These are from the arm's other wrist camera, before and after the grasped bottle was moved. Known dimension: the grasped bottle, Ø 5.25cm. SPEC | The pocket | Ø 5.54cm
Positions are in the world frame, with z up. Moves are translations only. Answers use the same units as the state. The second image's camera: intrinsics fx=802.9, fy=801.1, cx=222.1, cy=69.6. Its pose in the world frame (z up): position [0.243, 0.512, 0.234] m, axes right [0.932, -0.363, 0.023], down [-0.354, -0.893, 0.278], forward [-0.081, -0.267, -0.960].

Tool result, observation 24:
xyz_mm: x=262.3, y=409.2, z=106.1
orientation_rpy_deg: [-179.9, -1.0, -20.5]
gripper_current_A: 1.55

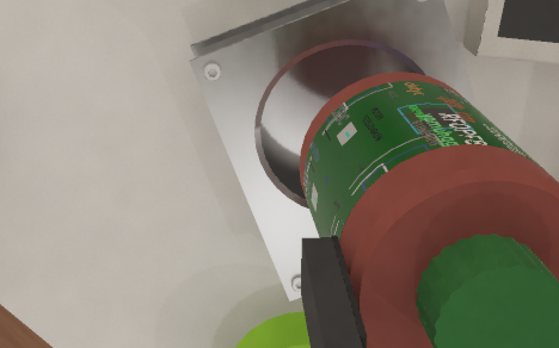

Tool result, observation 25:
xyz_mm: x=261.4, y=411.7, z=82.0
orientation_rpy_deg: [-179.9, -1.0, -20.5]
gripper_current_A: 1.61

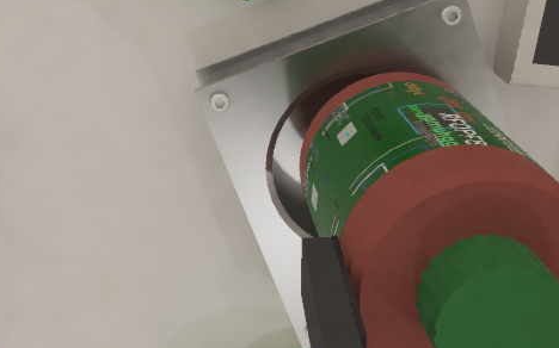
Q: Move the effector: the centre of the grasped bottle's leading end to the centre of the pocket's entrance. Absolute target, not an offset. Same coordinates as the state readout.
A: x=255.1, y=409.9, z=76.9

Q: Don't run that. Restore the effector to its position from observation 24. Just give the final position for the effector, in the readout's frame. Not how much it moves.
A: x=262.3, y=409.2, z=106.1

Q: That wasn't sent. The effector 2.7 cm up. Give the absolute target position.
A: x=261.4, y=411.7, z=109.0
